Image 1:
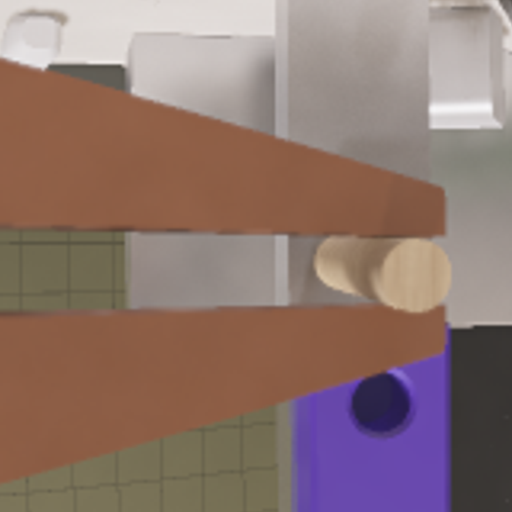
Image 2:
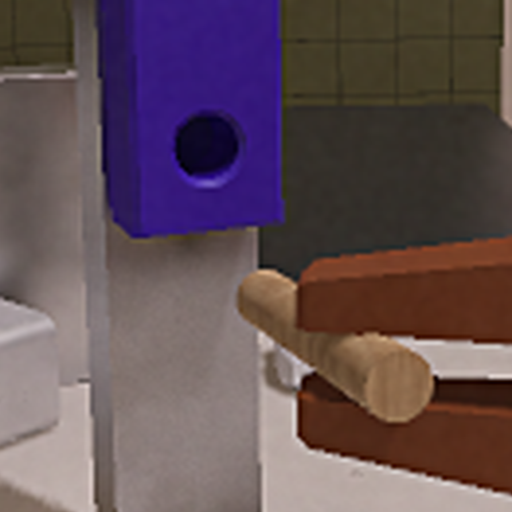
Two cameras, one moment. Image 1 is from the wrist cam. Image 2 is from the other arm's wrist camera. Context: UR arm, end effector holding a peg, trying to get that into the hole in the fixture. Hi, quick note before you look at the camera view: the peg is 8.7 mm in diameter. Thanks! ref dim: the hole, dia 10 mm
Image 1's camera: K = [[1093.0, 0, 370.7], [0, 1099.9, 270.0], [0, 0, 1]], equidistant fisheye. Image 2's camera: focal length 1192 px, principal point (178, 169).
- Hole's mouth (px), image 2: (208, 148)
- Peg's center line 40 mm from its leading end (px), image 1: (407, 273)
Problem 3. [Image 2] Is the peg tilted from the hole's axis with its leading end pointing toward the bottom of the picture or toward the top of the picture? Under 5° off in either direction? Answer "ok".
ok
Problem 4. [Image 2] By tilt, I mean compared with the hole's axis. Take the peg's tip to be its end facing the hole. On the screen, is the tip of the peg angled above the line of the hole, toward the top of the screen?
No
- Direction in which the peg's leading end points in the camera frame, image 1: [-0.23, -0.05, 0.97]
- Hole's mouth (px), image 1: (382, 403)
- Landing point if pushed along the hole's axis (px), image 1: (338, 261)
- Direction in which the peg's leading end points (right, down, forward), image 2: [-0.29, -0.13, 0.95]
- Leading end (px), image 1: (341, 261)
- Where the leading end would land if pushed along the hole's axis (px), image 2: (256, 292)
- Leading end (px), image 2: (263, 297)
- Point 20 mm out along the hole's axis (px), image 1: (415, 419)
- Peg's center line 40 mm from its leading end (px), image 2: (382, 375)
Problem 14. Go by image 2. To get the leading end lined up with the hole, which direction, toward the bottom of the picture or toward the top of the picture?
Up
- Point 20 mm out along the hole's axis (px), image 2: (256, 172)
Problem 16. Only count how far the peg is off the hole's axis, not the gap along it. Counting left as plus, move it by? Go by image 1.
-7.3 mm
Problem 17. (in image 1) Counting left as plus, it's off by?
7.3 mm
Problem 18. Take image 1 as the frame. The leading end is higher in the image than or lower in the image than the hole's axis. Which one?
Higher
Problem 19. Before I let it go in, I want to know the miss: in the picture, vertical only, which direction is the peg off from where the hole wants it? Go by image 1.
Up
